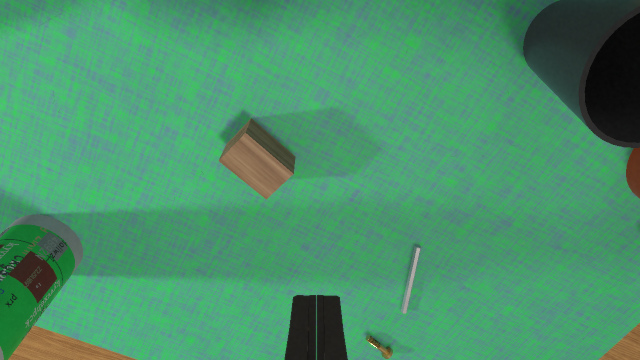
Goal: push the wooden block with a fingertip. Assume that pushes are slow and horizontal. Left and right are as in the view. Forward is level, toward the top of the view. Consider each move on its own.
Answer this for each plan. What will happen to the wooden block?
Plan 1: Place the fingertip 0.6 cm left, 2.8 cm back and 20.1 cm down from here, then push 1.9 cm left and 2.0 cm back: It slides, and turns clockwise by about 25° (seen from above).
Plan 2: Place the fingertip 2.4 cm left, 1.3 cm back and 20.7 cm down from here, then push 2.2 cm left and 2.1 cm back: It slides, and turns counterclockwise by about 35° (seen from above).
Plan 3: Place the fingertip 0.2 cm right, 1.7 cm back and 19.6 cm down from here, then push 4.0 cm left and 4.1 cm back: It slides, and turns clockwise by about 55° (seen from above).
